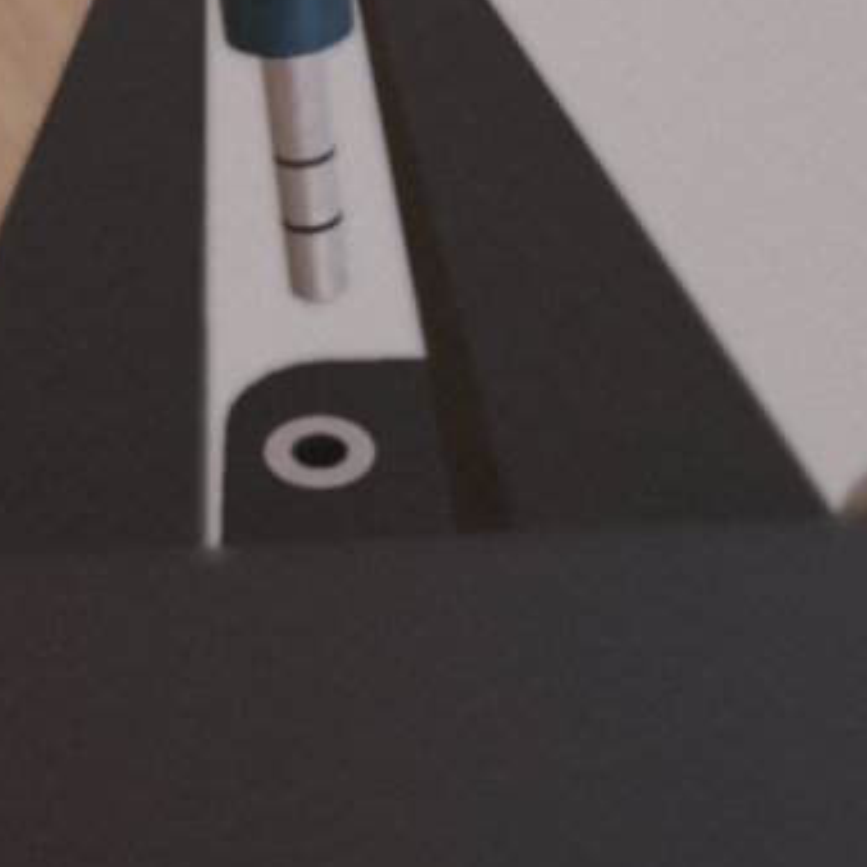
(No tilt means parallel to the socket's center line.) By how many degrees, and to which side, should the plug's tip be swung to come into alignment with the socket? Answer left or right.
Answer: 6 degrees, left
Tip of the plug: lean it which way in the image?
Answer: Left
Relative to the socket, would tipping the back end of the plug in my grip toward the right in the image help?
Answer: Yes
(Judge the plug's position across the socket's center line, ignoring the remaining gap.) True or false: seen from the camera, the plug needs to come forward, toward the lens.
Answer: False
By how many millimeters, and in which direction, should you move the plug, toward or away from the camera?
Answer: 6 mm away from the camera
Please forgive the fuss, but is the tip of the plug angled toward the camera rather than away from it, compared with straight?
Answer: No
